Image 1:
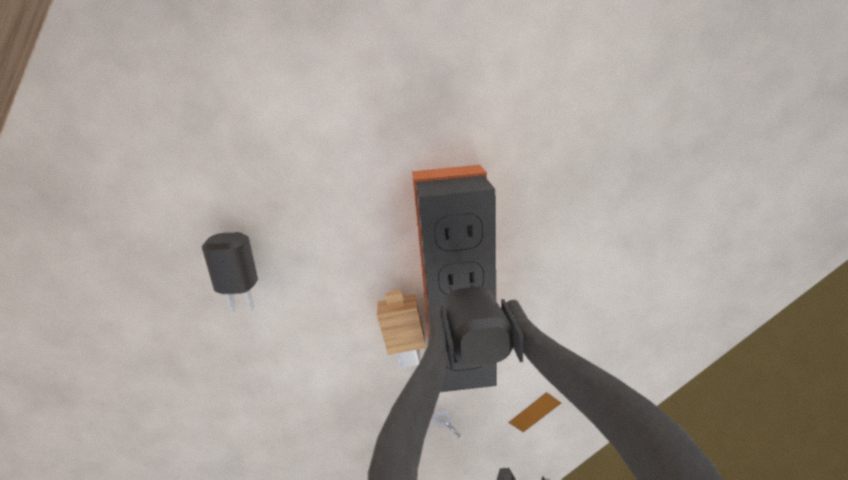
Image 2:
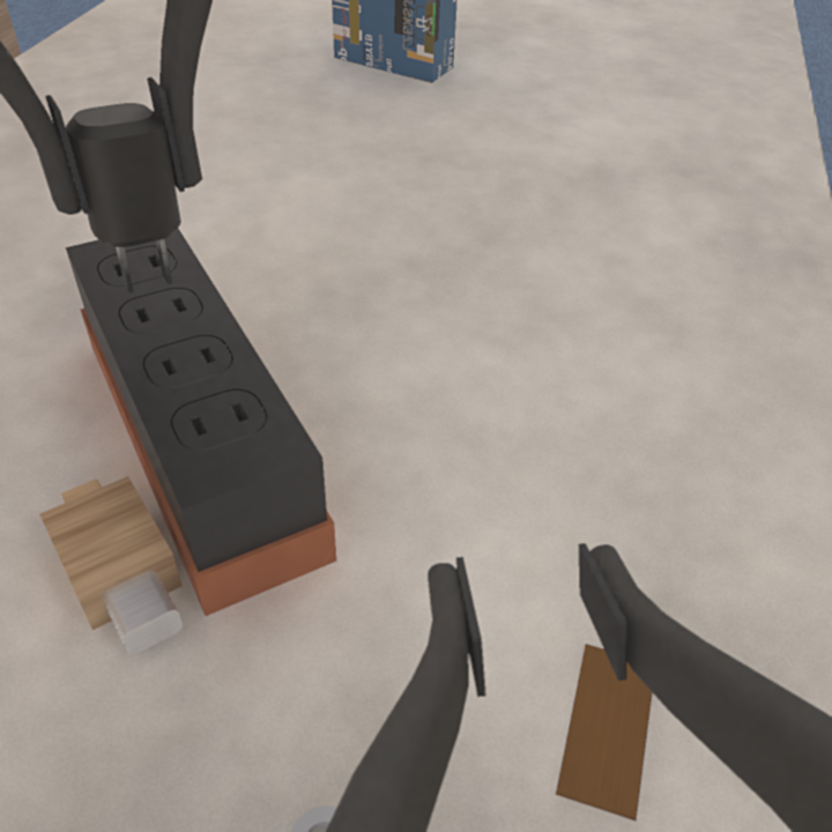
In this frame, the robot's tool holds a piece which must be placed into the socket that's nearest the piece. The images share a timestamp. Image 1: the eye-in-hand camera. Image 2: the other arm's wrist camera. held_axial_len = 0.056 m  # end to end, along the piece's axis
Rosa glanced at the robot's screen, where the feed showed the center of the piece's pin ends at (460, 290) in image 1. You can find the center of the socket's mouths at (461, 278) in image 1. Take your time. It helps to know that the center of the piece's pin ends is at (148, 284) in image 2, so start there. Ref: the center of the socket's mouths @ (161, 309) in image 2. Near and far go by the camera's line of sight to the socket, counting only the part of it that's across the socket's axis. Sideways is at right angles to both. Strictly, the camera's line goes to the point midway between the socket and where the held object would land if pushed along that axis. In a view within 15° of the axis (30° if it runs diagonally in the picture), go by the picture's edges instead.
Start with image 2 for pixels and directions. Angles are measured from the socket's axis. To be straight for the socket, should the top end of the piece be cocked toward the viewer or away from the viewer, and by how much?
Toward the viewer, 6.4°
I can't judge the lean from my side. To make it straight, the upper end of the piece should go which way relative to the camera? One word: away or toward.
toward
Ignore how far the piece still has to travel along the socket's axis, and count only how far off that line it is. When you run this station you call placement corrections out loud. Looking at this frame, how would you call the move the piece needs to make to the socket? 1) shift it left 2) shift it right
2
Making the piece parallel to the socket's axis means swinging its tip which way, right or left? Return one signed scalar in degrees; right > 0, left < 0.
+1.5
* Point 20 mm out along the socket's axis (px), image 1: (466, 297)
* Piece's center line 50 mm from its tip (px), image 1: (482, 338)
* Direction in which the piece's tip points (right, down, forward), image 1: [-0.10, -0.31, 0.95]
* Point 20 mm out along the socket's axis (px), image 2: (149, 260)
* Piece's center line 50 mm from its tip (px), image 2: (117, 133)
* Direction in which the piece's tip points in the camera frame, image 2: [-0.01, 0.79, 0.62]
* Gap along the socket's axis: 1.16 cm
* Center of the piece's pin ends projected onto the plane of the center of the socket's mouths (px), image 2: (155, 312)
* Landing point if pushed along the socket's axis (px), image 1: (457, 279)
